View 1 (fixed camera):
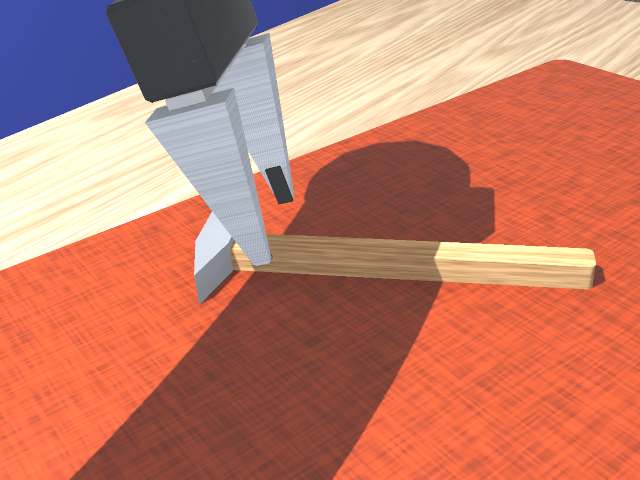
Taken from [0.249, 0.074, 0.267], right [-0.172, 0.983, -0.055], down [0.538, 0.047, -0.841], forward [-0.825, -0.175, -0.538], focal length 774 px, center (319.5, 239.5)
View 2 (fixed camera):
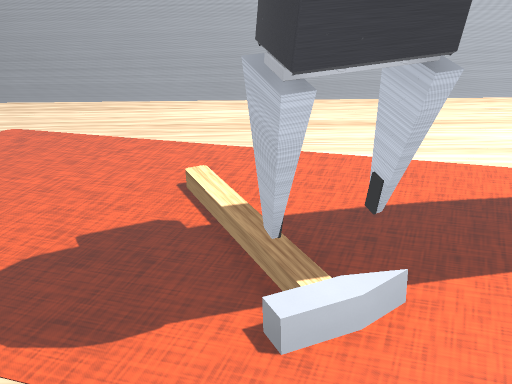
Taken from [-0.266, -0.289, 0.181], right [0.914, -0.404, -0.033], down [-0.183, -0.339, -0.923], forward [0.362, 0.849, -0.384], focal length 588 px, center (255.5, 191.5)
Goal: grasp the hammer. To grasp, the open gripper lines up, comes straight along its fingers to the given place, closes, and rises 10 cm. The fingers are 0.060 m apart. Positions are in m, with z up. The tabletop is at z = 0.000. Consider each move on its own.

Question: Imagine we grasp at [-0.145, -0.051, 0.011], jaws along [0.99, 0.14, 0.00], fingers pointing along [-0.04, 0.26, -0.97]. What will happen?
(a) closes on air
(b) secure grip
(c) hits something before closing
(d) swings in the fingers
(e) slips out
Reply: b

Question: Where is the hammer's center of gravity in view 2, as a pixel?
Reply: [313, 292]

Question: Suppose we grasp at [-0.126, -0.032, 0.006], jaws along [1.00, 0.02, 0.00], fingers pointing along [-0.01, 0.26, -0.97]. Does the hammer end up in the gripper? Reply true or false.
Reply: true

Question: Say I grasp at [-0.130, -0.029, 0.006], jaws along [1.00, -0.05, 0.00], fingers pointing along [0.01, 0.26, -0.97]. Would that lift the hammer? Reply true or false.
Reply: true

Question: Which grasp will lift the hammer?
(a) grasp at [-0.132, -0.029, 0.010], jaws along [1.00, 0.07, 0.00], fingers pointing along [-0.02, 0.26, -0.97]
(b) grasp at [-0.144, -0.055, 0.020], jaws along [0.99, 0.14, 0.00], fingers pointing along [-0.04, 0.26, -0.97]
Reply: (a)
